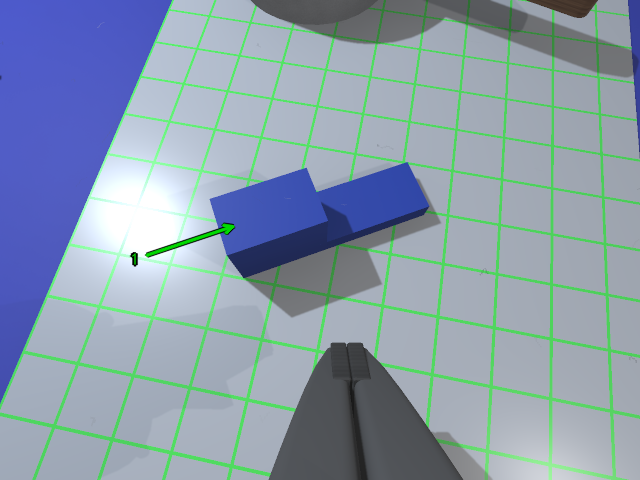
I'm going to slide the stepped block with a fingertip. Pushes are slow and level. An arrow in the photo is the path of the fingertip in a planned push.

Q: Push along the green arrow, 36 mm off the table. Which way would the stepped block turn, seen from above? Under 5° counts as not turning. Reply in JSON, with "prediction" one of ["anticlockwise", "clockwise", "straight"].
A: {"prediction": "straight"}
